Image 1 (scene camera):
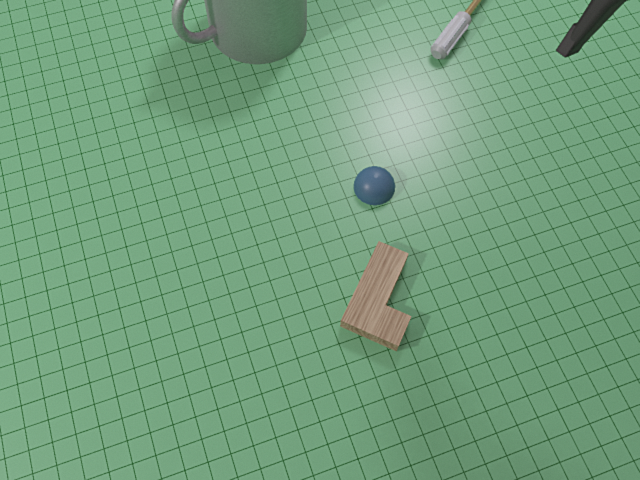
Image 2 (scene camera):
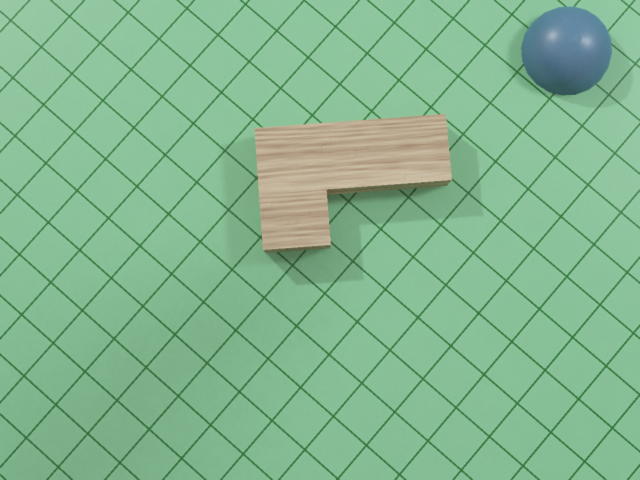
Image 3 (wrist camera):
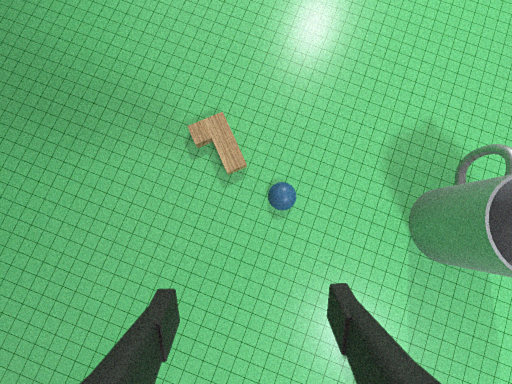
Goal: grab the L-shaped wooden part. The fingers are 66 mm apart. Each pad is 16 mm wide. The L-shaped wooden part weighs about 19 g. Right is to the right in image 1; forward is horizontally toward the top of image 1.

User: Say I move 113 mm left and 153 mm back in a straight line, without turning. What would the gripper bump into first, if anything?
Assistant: Nothing
